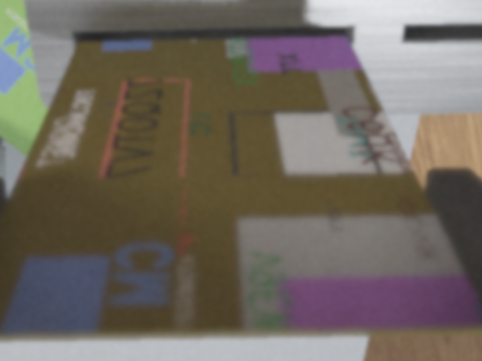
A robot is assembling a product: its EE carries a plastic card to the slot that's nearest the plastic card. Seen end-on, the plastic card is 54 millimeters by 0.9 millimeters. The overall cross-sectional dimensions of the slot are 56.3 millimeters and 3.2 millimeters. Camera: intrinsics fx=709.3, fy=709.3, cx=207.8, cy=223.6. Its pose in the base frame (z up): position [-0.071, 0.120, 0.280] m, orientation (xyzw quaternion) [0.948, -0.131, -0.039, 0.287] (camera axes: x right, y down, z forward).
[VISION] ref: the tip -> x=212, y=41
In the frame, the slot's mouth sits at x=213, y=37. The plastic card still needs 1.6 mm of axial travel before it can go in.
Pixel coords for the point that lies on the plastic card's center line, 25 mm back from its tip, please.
x=213, y=91
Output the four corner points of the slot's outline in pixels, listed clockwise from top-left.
x=73, y=33, x=353, y=27, x=352, y=42, x=75, y=48
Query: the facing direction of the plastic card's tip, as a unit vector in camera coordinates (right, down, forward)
[0.00, -0.55, 0.83]
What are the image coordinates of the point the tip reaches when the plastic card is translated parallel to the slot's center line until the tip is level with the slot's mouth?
x=212, y=38
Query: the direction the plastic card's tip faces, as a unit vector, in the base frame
[0.00, 0.00, -1.00]
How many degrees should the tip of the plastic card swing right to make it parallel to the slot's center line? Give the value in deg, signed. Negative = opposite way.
0.0
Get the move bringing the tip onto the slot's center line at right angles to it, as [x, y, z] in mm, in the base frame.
[0.2, 0.1, 0.0]
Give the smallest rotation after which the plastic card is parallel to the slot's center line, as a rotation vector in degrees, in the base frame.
[0, 0, 0]
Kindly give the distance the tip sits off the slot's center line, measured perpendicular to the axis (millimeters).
0.2
